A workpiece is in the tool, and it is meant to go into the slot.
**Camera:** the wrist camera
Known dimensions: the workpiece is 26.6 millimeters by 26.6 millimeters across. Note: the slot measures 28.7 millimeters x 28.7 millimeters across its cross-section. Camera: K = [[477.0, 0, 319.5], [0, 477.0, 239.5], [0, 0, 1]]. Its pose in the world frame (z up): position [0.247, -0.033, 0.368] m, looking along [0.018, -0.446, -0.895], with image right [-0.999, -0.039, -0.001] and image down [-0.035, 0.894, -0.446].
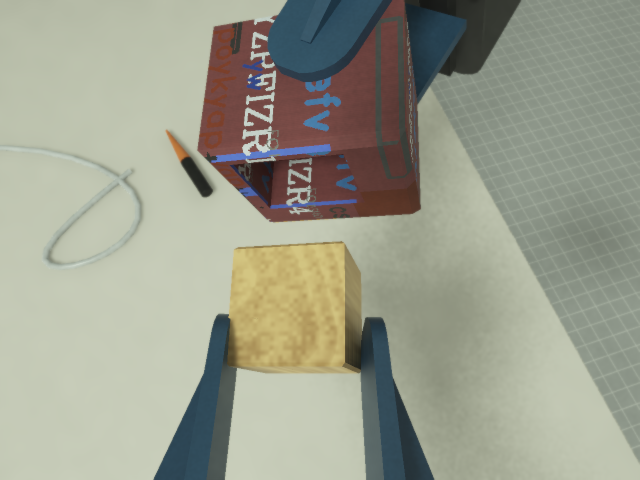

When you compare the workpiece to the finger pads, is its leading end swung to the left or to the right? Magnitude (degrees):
0°
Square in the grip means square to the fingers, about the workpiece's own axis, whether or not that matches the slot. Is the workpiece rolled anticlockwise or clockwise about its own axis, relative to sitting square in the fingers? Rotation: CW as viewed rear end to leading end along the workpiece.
anticlockwise
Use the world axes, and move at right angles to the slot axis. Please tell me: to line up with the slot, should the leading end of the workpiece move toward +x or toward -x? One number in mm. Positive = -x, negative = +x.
-1
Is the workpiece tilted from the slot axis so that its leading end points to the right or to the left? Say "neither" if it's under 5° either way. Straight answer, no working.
neither
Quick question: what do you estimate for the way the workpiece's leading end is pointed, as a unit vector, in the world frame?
[0.02, -0.99, 0.13]
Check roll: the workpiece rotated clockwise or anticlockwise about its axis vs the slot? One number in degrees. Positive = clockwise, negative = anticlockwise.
2
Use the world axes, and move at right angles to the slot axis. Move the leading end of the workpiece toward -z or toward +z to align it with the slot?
+z
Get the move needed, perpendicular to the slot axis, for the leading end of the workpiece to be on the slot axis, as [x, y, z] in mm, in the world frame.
[1.0, 0.3, 2.0]
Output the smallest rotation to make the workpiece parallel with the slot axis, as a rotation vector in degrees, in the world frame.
[0, 0, -1]
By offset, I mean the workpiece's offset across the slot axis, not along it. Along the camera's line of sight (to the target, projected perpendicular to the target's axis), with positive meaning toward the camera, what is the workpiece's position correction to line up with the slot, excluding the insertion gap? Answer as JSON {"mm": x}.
{"mm": 2}
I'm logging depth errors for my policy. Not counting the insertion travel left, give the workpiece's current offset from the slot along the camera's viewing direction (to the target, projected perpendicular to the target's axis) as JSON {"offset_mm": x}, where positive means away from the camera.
{"offset_mm": 2}
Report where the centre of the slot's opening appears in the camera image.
[302, 185]
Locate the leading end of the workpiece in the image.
[302, 259]
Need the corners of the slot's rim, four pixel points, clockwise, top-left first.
[229, 165], [343, 154], [364, 202], [270, 208]
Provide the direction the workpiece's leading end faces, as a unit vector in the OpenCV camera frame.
[0.01, -0.95, 0.32]
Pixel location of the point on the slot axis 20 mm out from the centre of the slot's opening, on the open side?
[298, 256]
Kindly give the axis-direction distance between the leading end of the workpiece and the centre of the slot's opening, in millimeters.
20 mm
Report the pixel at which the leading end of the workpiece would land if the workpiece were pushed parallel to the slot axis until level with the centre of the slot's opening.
[306, 188]
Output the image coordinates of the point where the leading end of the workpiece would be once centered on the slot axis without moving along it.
[298, 256]
